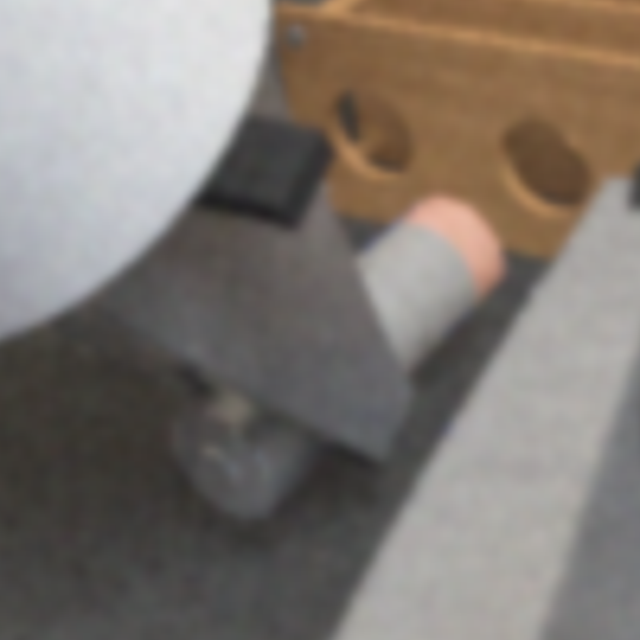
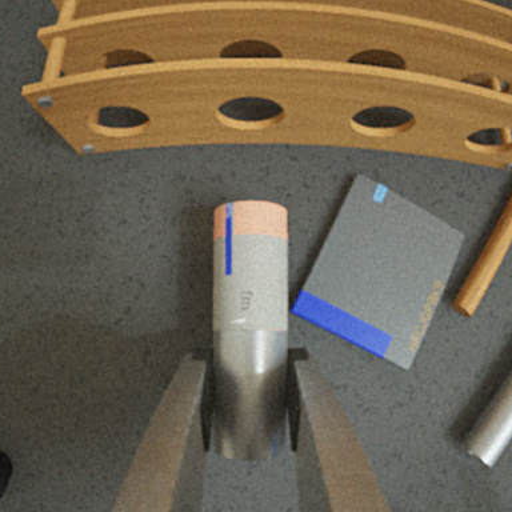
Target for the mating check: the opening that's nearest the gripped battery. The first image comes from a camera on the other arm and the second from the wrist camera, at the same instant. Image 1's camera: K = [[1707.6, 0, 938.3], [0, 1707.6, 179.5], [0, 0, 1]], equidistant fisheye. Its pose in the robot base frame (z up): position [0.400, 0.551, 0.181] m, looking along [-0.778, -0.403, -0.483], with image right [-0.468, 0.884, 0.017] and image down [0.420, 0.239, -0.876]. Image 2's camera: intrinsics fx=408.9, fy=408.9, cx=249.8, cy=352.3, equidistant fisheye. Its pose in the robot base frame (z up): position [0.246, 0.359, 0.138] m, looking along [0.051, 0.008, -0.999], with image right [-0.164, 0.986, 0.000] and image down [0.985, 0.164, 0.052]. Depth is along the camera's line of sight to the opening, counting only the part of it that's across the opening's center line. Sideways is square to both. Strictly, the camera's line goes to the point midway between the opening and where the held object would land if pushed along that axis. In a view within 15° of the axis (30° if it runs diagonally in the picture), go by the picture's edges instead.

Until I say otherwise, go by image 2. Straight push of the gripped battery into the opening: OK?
Yes. It's lined up and straight, so slide it straight in.
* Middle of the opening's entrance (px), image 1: [543, 167]
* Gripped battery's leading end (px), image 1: [455, 248]
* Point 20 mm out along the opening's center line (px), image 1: [491, 215]
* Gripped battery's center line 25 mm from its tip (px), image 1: [378, 318]
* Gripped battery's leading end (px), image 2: [250, 211]
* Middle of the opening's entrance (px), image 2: [250, 114]
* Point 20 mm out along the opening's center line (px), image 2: [250, 170]
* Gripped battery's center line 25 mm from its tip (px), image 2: [250, 295]
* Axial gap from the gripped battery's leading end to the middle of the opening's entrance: 33.1 mm
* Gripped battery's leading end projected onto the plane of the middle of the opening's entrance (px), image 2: [250, 114]
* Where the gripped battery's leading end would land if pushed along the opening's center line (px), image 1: [544, 167]
